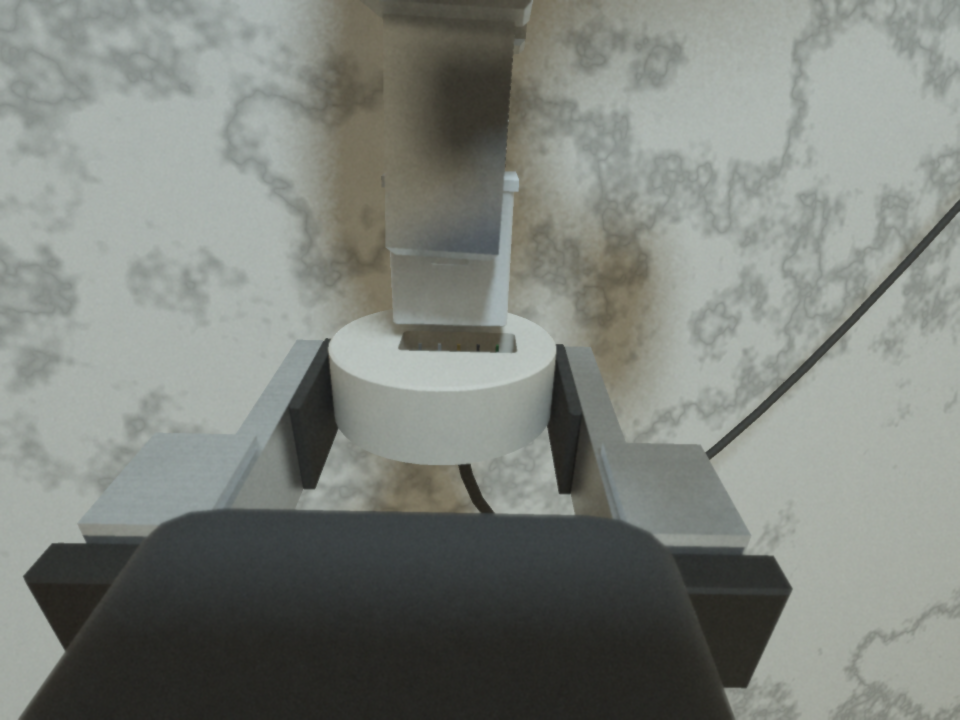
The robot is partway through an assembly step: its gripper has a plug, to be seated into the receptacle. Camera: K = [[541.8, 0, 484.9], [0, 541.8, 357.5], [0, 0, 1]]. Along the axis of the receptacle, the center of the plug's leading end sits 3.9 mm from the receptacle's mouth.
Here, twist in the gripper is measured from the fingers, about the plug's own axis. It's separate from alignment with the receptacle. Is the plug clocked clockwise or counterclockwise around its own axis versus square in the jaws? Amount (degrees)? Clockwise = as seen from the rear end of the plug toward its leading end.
3 deg counterclockwise
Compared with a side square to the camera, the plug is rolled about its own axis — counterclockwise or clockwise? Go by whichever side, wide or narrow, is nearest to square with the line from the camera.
clockwise
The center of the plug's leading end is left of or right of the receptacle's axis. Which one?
left
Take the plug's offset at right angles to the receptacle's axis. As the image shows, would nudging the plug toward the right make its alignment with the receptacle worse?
No
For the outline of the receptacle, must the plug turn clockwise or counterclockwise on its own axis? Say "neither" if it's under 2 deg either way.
neither
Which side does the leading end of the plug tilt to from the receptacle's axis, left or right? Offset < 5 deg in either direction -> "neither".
neither
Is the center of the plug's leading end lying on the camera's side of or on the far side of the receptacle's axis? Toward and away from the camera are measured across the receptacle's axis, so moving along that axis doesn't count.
far side
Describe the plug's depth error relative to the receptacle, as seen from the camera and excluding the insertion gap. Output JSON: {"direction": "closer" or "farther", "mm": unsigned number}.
{"direction": "farther", "mm": 5}
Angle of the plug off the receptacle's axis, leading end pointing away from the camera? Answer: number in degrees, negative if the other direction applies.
3
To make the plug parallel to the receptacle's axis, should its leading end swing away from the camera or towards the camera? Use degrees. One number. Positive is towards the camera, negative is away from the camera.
3
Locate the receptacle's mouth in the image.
x=458, y=341
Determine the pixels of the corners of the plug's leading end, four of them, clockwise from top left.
x=399, y=305, x=505, y=308, x=507, y=327, x=392, y=324
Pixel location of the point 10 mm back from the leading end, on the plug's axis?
x=451, y=271
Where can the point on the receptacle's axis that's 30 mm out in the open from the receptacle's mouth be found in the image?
x=460, y=195
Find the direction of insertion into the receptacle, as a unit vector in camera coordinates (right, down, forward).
[-0.03, 0.92, 0.40]
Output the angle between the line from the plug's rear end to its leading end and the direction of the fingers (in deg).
4
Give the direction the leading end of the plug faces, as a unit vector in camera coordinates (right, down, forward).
[-0.03, 0.89, 0.45]
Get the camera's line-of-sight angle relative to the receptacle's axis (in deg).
68
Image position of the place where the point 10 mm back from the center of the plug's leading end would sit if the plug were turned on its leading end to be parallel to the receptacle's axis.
x=451, y=271
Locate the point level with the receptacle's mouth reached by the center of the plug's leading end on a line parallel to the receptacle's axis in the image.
x=451, y=332
